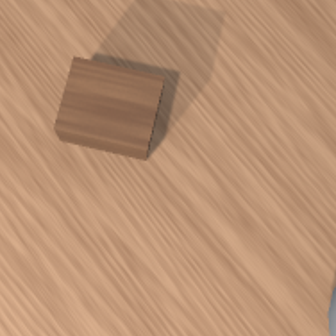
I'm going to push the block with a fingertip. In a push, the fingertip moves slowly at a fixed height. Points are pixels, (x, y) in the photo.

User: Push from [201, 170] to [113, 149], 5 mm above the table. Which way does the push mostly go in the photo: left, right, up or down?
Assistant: left

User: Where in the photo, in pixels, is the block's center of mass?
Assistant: [110, 109]

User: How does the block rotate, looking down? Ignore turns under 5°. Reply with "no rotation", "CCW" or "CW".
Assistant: CW
